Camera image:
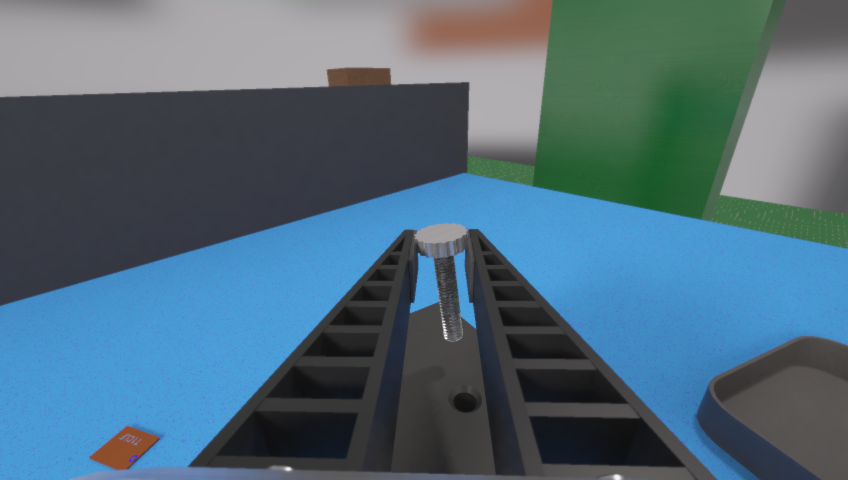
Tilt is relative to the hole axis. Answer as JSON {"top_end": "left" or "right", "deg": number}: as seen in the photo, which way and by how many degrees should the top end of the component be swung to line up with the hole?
{"top_end": "right", "deg": 6}
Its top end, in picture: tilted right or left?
left
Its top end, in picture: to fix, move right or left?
right
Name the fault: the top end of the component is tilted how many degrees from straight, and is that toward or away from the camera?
2 degrees away from the camera
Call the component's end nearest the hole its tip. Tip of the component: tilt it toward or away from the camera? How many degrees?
Away, 2°
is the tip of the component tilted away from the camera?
no
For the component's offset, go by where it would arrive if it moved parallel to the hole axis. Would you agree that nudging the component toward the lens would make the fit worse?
No
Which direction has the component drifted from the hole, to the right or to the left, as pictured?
It has drifted to the left.
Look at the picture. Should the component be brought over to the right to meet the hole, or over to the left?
right
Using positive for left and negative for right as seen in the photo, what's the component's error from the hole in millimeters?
+5 mm
